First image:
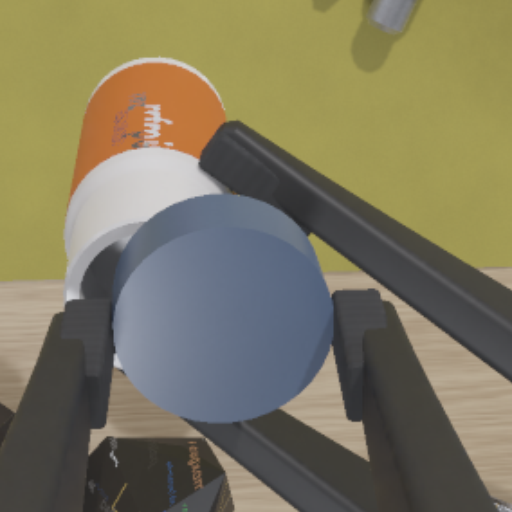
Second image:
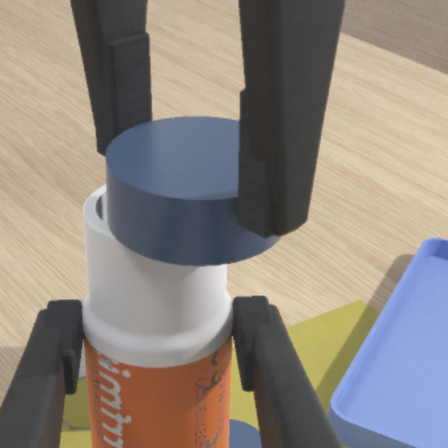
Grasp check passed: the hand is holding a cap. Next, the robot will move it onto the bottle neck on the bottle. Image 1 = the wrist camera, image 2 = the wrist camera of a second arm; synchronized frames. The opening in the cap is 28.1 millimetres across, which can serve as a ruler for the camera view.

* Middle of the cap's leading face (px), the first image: (217, 290)
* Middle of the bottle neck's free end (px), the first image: (151, 299)
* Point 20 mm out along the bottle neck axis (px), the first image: (150, 365)
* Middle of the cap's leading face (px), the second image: (196, 218)
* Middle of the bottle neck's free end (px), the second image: (155, 204)
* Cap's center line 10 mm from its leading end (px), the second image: (198, 166)
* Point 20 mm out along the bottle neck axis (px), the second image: (153, 98)
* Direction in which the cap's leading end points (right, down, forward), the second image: [0.02, 0.81, 0.59]
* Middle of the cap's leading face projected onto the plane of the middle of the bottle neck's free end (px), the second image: (196, 222)
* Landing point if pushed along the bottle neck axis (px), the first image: (217, 288)
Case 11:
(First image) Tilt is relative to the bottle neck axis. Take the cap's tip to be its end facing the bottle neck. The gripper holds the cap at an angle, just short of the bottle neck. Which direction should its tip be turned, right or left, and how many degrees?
Right, 2 degrees
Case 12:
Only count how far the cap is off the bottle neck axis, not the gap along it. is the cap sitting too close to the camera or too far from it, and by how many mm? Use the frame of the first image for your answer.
too close to the camera, 2 mm
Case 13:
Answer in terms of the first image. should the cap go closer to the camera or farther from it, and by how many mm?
farther from the camera, 2 mm
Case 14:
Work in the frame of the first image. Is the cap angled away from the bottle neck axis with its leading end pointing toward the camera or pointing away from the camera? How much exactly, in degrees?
0 degrees
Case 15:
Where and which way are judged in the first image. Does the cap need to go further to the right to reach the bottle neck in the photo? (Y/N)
N
